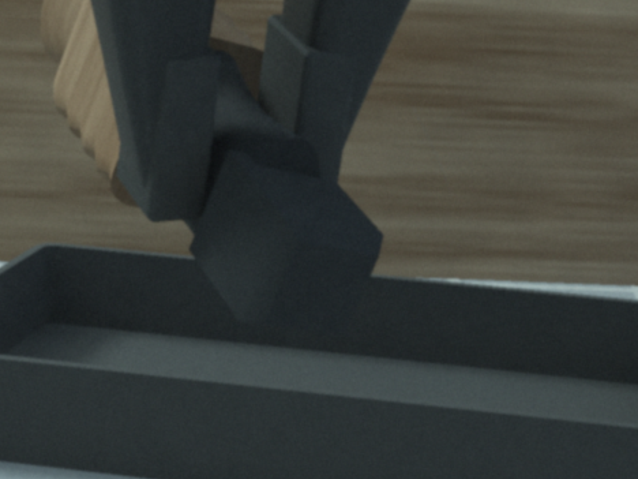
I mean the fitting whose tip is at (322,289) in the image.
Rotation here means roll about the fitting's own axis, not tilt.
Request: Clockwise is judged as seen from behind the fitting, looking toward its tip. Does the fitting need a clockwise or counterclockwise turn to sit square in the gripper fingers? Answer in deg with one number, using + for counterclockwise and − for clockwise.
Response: -15
